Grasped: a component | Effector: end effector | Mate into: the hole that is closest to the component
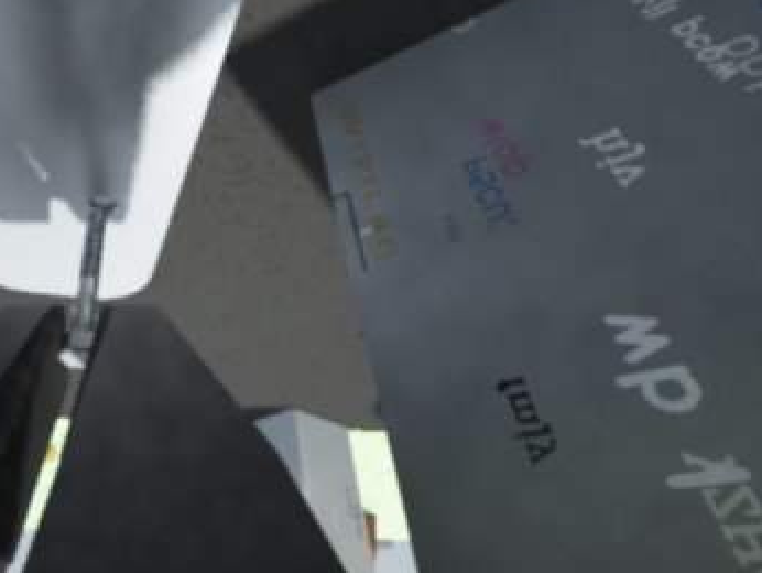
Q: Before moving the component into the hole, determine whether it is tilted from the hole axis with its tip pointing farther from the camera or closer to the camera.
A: Farther

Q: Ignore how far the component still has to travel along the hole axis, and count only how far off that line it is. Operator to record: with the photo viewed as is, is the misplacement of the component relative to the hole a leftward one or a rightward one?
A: Leftward

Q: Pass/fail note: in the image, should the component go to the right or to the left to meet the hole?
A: To the right

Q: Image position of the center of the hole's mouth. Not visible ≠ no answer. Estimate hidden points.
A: [103, 205]

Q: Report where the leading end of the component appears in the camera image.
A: [97, 214]

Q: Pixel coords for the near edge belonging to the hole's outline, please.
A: [104, 197]

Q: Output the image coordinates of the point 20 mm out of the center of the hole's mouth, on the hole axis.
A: [89, 324]

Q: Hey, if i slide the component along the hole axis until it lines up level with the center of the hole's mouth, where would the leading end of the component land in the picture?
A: [98, 207]

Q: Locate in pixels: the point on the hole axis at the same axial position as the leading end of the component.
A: [102, 213]
